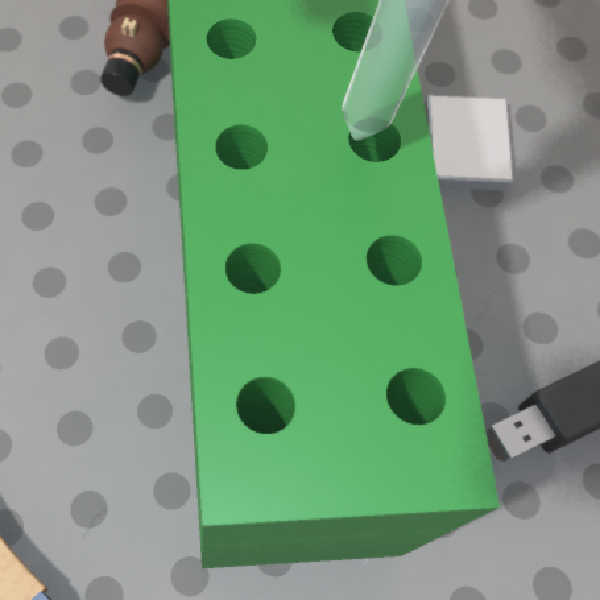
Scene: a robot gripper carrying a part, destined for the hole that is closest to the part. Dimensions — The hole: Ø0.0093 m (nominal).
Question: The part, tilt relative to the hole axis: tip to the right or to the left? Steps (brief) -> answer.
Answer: Tip at [358, 135]
30 mm back along its center line: [405, 20]
If it were straight, that would be at [394, 15]
The difference has a component of 12.1 px to the right
At about 7.15 px/mm, that's 12.1 / 7.15 = 1.7 mm
Its rear end leans asin(1.7 / 30) = 3° that way, so its tip points to the left
=> Left
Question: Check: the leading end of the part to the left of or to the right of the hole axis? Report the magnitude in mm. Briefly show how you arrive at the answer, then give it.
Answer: Tip at [358, 135], hole at [374, 139]
Gap along the axis ≈ 2.8 mm
Pushed straight in, it lands at [355, 144]
Its miss has a component of 17.0 px to the left
Scale that way ≈ 5.7 px/mm
Offset = 17.0 / 5.7 = 3.0 mm
=> 3.0 mm left
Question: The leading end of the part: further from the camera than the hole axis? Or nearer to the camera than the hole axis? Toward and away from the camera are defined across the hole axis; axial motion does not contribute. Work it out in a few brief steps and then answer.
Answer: Tip at [358, 135], hole at [374, 139]
Gap along the axis ≈ 2.8 mm
Pushed straight in, it lands at [355, 144]
Its miss has a component of 9.8 px nearer to the camera
Scale that way ≈ 4.8 px/mm
Offset = 9.8 / 4.8 = 2.0 mm
=> Nearer
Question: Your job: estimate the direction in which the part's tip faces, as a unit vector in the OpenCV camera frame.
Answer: [-0.04, 0.34, 0.94]
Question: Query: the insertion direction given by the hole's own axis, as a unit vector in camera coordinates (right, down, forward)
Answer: [0.01, 0.37, 0.93]
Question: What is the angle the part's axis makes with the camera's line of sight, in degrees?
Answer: 34
